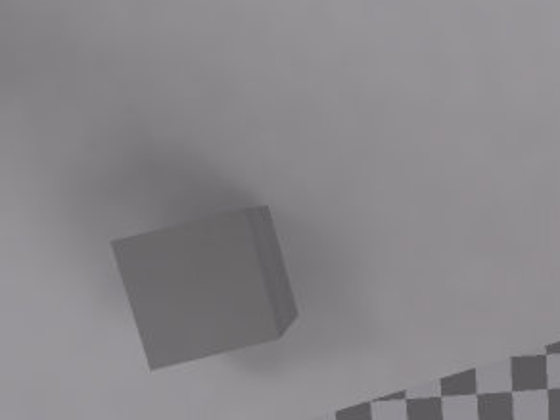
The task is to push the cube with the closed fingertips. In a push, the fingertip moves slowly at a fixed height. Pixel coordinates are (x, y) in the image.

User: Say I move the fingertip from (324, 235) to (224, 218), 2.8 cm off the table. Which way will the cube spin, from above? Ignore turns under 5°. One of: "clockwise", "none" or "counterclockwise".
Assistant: counterclockwise
